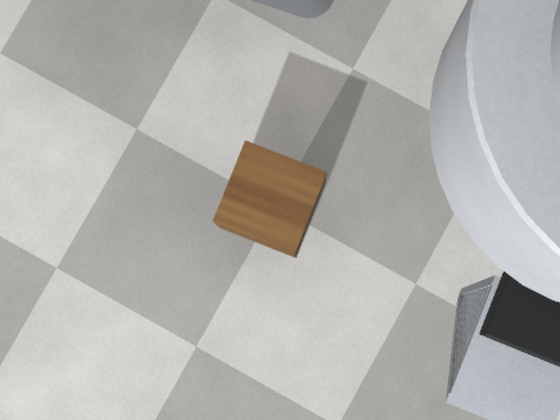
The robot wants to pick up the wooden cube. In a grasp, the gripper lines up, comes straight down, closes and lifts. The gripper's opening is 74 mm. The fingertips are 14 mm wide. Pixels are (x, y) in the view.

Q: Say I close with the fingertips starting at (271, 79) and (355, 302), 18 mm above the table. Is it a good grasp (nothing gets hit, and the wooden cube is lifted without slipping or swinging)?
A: No
